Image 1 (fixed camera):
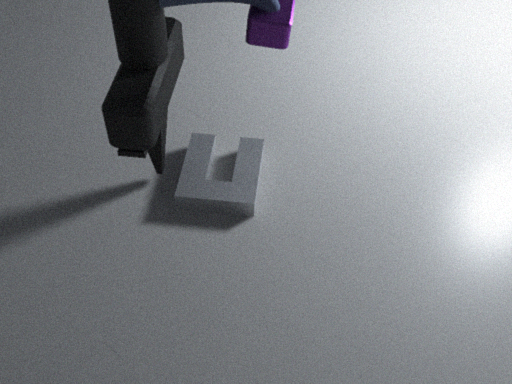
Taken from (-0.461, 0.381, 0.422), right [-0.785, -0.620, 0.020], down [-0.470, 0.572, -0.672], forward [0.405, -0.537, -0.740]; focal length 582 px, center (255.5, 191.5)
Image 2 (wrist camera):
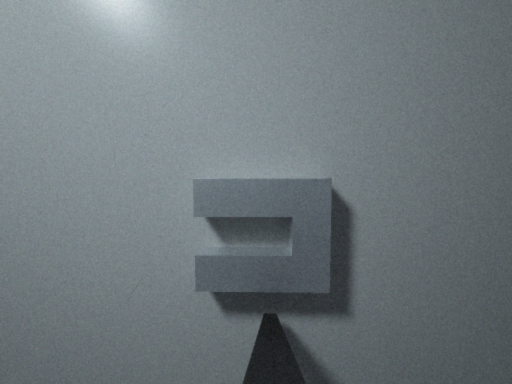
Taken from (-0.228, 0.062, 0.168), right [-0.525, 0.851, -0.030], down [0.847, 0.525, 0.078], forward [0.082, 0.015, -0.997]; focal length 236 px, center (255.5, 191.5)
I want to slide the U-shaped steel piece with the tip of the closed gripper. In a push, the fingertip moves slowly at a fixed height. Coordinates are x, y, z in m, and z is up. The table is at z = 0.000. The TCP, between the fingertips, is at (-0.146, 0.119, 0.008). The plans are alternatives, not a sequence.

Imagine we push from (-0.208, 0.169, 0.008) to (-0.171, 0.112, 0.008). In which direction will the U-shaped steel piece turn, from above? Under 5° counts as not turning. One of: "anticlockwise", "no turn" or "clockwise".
clockwise

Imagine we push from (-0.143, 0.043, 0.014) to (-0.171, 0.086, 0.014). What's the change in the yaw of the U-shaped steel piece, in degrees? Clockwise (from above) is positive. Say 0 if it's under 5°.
-17

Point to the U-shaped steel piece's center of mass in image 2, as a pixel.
(267, 232)

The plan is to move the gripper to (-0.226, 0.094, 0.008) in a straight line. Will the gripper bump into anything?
Yes.

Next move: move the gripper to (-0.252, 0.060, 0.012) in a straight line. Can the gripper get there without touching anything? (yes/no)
no

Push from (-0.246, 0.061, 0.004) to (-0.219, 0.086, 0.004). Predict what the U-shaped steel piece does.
It slides, and turns clockwise by about 5° (seen from above).

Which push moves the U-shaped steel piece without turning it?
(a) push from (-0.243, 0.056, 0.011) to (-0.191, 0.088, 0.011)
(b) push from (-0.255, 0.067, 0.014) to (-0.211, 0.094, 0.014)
(a)

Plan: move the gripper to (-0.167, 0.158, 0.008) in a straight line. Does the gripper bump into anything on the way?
No.

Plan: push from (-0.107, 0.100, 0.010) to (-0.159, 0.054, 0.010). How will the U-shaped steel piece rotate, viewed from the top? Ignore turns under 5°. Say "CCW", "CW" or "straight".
CW

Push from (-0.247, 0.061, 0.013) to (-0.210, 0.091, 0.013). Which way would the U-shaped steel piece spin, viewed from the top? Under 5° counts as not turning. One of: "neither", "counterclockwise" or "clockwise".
clockwise

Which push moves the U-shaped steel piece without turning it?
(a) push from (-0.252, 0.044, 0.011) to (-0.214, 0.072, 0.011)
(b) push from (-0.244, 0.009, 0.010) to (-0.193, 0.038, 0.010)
(a)
